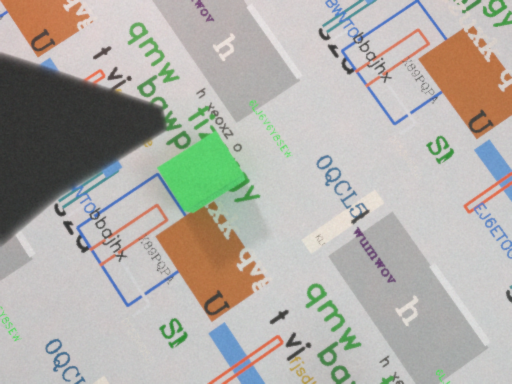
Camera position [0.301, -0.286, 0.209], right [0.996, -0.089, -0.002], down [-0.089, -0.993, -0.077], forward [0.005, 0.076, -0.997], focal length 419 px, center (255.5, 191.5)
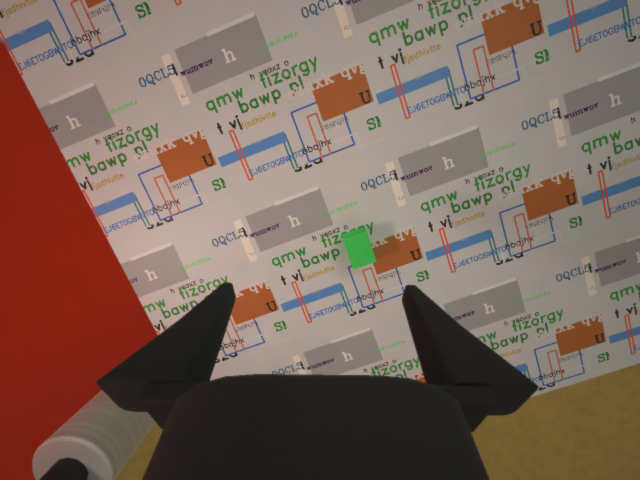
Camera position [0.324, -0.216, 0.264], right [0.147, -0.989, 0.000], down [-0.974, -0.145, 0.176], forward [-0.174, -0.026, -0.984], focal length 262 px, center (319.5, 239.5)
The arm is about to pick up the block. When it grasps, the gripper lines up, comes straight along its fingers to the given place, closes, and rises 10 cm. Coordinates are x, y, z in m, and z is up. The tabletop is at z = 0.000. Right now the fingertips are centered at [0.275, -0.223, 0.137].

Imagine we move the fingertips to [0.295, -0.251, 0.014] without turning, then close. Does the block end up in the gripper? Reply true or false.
true
